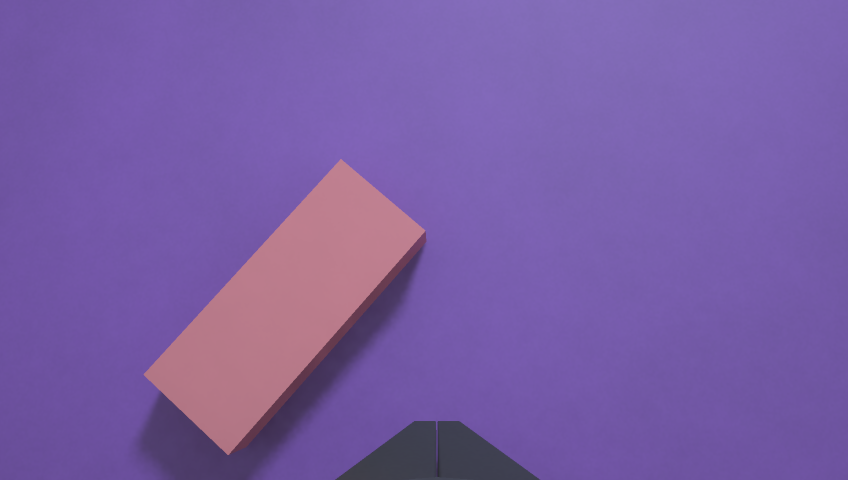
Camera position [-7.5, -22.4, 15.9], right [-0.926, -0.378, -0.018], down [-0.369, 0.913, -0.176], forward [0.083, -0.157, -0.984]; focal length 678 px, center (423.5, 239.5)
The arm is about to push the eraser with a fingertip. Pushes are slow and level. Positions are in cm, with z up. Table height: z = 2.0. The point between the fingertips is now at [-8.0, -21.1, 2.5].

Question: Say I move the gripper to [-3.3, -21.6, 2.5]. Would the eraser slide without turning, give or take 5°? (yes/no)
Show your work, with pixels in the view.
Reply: The push goes from [436, 432] to [225, 315].
In the view, it goes mostly left.
The center of mass is at [293, 304].
The push's line passes below the center of mass.
Pushing left, below the center of mass, turns it clockwise.
Answer: no

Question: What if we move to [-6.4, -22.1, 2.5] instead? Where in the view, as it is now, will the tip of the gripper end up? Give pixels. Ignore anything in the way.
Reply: [380, 352]

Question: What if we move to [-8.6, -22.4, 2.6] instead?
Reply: [490, 383]

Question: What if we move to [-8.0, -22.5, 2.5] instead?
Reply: [462, 365]

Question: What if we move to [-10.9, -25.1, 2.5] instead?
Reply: [651, 297]
